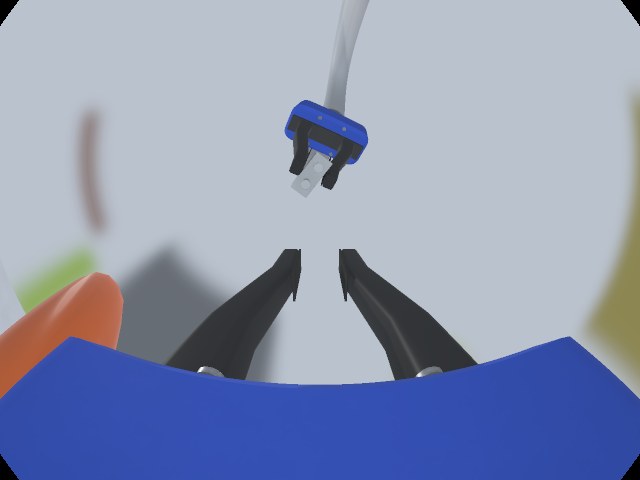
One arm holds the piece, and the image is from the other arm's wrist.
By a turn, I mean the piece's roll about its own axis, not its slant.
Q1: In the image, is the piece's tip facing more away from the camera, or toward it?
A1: Toward

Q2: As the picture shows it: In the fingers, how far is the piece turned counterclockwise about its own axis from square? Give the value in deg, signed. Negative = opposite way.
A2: -13

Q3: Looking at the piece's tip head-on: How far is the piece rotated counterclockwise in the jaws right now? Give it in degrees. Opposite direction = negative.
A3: -13

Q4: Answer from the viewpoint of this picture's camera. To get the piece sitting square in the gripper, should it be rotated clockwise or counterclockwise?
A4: Counterclockwise

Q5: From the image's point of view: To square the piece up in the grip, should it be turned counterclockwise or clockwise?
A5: Counterclockwise
